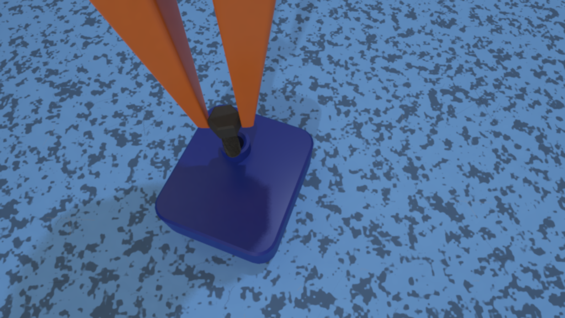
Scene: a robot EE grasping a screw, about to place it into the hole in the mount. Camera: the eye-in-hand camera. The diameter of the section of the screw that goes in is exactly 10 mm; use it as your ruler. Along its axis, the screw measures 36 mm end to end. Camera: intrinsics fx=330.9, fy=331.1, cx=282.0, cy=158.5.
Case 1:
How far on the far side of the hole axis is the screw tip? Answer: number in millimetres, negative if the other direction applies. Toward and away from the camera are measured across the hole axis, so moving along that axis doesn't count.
-6.7

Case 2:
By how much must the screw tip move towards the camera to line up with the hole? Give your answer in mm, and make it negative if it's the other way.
-6.7

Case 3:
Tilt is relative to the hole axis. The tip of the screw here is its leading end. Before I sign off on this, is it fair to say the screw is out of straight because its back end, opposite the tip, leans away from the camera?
Yes

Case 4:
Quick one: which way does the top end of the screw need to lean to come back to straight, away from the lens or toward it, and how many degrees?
Toward the lens, 2°

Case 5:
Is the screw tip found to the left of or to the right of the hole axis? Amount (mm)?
left, 2.2 mm

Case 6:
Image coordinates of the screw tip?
x=233, y=151

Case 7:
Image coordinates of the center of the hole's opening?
x=234, y=141

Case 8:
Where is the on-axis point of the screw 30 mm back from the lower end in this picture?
x=225, y=123

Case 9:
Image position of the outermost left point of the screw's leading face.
x=225, y=152

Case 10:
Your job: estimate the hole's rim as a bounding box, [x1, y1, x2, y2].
[225, 133, 243, 149]

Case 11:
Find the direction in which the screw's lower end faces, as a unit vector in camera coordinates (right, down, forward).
[0.00, 0.49, 0.87]

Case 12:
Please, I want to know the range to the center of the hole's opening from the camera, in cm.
21.3 cm

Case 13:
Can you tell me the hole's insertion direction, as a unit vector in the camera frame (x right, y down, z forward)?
[-0.01, 0.45, 0.89]

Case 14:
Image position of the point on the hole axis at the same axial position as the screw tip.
x=234, y=141

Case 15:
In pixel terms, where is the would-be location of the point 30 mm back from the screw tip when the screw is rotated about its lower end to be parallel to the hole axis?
x=226, y=124

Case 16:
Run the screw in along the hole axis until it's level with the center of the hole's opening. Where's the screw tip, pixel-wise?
x=233, y=151

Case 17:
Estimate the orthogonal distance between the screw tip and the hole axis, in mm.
7.0 mm
